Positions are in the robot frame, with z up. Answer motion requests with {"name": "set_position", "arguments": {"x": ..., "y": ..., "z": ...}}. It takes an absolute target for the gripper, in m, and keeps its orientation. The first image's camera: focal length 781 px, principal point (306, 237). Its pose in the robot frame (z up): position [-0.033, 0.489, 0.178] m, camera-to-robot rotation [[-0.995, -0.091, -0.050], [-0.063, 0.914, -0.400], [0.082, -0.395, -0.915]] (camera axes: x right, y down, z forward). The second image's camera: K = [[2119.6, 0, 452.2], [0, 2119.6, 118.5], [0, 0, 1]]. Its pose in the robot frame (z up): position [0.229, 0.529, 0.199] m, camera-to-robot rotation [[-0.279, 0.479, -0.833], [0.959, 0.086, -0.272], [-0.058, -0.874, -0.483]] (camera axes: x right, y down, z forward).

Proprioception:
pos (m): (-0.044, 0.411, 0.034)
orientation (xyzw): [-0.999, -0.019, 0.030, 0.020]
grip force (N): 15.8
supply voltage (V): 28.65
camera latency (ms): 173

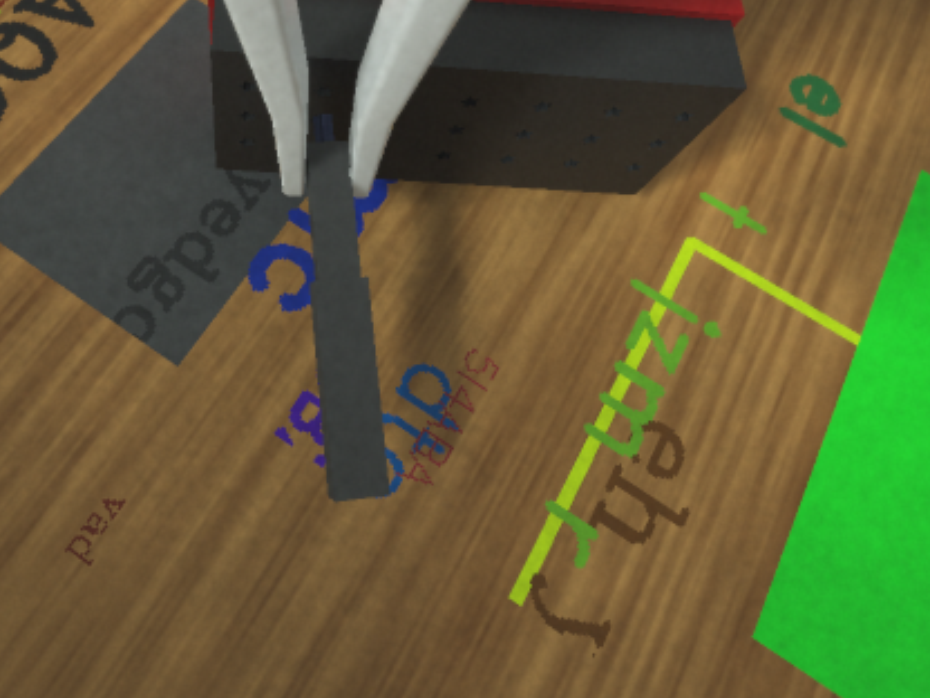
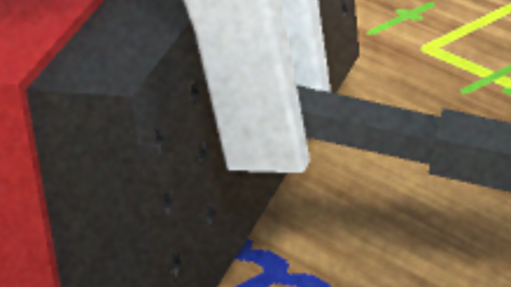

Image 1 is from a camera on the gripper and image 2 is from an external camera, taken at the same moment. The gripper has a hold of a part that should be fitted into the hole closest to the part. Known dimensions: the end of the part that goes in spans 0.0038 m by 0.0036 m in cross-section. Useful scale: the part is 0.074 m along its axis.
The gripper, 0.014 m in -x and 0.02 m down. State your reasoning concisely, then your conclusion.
Now at (-0.044, 0.411, 0.034)
Move by (-0.014, 0.000, -0.020)
x: -0.044 - 0.014 = -0.058
y: 0.411 + 0.000 = 0.411
z: 0.034 - 0.020 = 0.014
Answer: {"name": "set_position", "arguments": {"x": -0.058, "y": 0.411, "z": 0.014}}
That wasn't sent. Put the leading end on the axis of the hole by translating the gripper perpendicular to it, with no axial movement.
{"name": "set_position", "arguments": {"x": -0.044, "y": 0.411, "z": 0.034}}
